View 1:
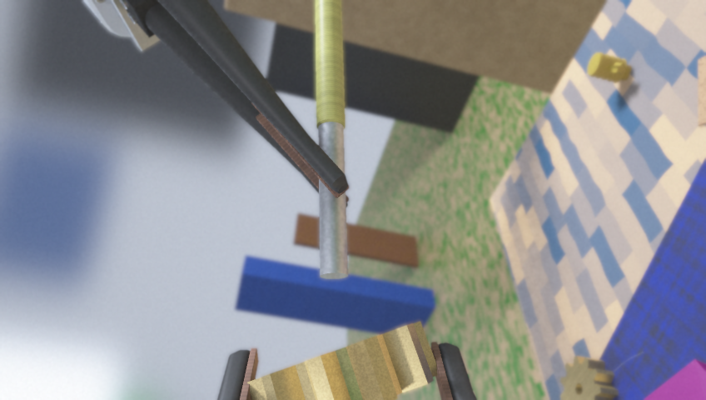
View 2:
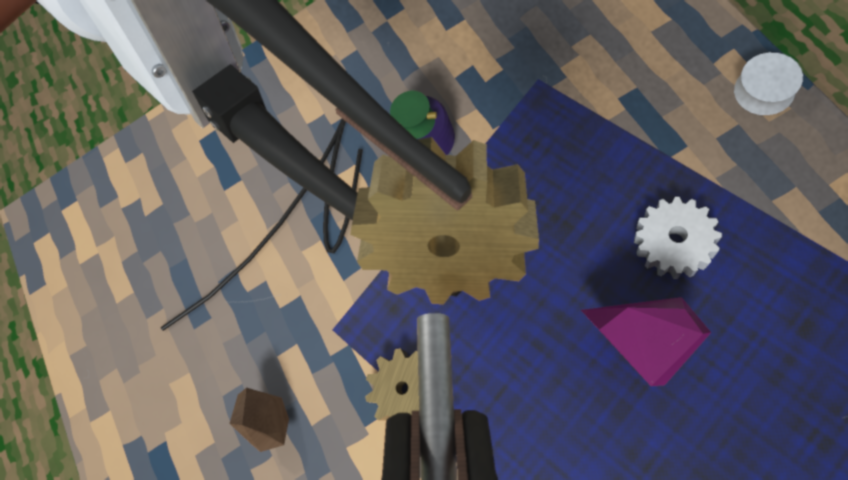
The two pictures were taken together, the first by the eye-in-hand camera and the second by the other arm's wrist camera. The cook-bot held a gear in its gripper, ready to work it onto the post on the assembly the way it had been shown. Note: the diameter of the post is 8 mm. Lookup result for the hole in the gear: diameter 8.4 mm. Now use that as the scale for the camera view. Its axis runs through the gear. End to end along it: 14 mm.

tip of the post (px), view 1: (334, 276)
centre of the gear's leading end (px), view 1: (335, 351)
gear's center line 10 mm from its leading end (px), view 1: (347, 388)
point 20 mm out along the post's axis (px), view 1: (335, 351)
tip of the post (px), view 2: (433, 318)
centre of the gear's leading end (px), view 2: (443, 246)
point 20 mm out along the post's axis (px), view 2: (430, 245)
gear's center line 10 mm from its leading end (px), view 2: (444, 219)
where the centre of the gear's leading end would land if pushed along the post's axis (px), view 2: (447, 318)
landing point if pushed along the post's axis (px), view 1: (334, 278)
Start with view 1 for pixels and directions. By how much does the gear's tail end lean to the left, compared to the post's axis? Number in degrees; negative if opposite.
-17.1
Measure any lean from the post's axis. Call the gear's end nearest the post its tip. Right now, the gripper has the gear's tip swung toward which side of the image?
Left
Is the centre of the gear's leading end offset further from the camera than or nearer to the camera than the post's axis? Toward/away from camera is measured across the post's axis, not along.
further
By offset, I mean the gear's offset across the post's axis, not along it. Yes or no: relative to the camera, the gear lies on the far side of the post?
Yes
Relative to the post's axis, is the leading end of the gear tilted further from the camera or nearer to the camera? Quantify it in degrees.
nearer, 4.2 degrees
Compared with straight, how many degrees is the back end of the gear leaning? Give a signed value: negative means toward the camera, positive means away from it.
+4.2°
